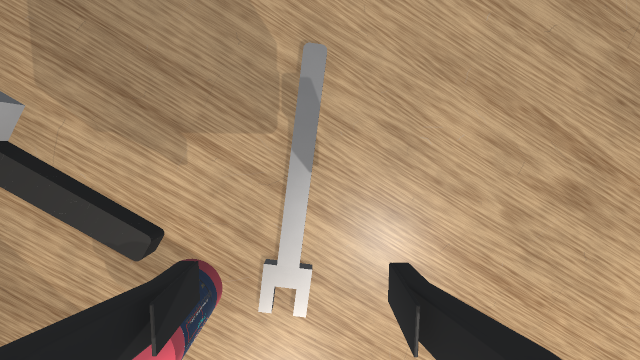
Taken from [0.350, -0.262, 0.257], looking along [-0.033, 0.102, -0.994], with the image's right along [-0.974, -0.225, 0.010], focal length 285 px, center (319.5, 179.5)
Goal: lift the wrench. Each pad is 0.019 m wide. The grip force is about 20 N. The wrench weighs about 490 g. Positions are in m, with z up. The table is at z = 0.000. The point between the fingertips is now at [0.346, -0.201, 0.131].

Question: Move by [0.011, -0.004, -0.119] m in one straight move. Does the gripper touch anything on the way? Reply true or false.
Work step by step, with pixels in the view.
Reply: Path of the gripper's tip: [294, 281] to [294, 212]
Height above the table: 0.131 m to 0.012 m
Nothing is in the way.
Answer: false

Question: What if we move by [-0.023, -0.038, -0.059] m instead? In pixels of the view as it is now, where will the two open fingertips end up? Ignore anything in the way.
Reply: [281, 192] and [413, 193]

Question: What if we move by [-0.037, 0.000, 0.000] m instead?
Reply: [278, 297] and [464, 298]

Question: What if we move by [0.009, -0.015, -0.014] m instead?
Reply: [199, 236] and [372, 237]

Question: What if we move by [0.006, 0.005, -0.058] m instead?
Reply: [225, 245] and [356, 246]

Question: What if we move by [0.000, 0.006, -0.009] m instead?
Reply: [205, 282] and [380, 283]

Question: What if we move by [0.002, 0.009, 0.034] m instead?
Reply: [148, 349] and [400, 350]
